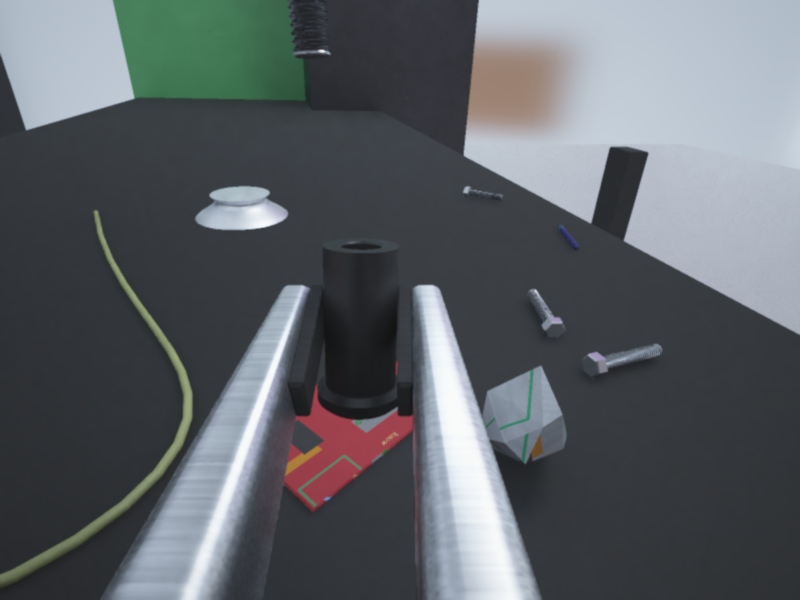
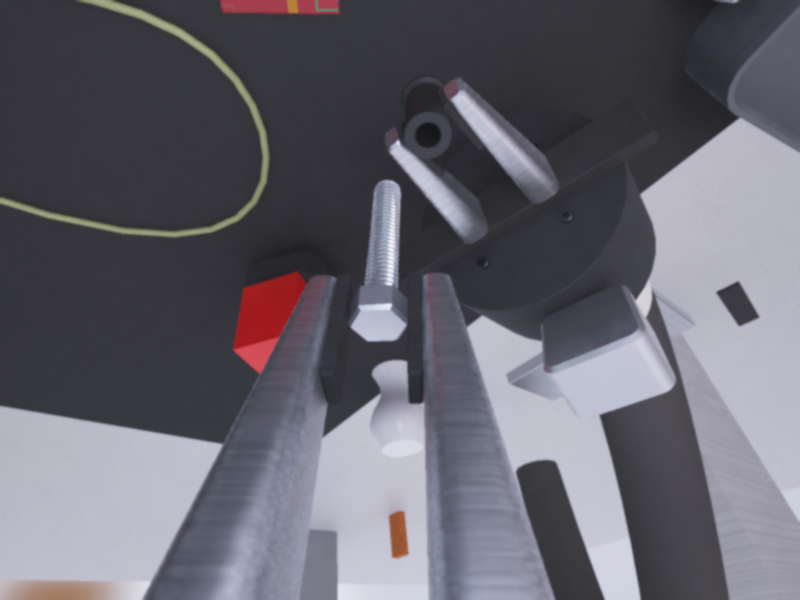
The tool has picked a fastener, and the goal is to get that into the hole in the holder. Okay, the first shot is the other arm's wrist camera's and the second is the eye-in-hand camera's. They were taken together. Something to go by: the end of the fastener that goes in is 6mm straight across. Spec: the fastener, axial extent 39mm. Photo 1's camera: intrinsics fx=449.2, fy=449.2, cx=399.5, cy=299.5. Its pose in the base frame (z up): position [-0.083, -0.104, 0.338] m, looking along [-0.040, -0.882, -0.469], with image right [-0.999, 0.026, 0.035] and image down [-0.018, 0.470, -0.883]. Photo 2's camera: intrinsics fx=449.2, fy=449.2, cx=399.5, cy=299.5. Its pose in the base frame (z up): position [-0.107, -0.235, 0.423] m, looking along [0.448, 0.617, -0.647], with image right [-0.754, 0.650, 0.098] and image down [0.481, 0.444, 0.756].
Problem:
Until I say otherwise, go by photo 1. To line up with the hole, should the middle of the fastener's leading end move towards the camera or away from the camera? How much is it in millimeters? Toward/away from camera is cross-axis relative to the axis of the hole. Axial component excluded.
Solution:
towards, 6.5 mm
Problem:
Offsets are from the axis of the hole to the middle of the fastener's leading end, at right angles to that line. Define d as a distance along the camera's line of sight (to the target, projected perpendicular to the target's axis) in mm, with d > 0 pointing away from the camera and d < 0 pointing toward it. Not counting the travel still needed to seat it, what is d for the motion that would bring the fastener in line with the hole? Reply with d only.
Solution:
-6.5
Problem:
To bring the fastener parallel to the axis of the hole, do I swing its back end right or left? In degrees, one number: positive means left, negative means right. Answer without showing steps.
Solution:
-4
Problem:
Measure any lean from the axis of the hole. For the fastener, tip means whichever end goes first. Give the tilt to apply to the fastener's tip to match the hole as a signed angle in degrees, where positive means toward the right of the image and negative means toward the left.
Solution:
-4°
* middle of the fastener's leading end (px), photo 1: (312, 56)
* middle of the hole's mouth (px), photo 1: (361, 245)
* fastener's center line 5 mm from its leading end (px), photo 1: (308, 20)
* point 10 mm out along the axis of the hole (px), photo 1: (361, 183)
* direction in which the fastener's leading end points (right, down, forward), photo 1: [0.04, 0.92, 0.38]
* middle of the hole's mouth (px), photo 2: (427, 136)
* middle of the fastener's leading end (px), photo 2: (387, 190)
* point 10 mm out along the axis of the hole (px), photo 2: (428, 151)
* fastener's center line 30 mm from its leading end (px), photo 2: (381, 285)
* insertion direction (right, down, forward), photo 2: [0.02, -0.67, 0.75]
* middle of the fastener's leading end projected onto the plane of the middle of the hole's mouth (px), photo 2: (391, 139)
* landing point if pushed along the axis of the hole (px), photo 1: (317, 238)
